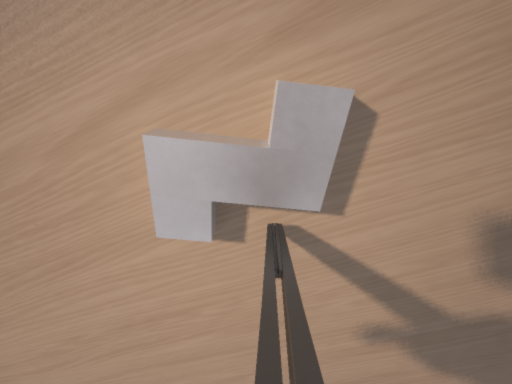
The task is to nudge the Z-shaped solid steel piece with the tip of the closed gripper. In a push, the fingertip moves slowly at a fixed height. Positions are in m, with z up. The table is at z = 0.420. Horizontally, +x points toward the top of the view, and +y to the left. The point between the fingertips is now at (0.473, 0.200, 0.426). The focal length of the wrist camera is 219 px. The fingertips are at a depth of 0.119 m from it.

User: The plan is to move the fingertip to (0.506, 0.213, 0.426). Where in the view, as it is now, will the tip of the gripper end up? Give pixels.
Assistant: (249, 170)

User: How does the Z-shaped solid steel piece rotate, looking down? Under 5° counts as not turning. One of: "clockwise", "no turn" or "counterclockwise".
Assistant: counterclockwise
